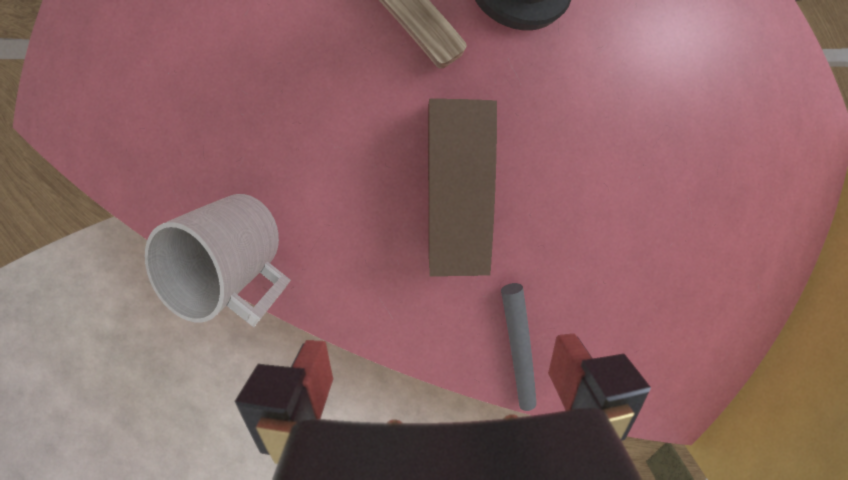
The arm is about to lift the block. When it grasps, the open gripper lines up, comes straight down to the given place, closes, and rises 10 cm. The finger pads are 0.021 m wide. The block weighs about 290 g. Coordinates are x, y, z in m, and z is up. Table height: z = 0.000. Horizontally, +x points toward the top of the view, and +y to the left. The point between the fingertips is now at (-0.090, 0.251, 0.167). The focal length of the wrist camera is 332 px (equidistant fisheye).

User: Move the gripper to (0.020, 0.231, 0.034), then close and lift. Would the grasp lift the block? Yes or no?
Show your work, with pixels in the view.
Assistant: Open fingertips: (391, 117) and (528, 119)
Their height above the table: 0.034 m
Way in: clear.
The fingers overlap it by 0.018 m from their tips.
Width at the pads: 0.046 m
Once gripped, the pads press on it head-on.
Weight: about 290 g
Center of mass: (458, 185), 0.053 m horizontally from the middle of where it's gripped
The pads can hold that.
Answer: Yes

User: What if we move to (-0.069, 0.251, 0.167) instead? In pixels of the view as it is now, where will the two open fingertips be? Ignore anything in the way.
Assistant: (323, 321) and (560, 316)

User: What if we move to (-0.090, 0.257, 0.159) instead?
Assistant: (321, 351) and (535, 347)

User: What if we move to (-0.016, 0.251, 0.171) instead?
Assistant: (304, 201) and (583, 198)

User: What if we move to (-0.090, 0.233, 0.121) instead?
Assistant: (379, 312) and (554, 307)

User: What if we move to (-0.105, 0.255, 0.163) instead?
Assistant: (327, 378) and (535, 374)

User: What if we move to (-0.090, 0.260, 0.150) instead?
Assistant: (321, 339) and (525, 337)

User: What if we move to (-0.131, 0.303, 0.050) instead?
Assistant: (309, 309) and (432, 310)

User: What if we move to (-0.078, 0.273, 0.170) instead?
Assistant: (279, 339) and (512, 340)
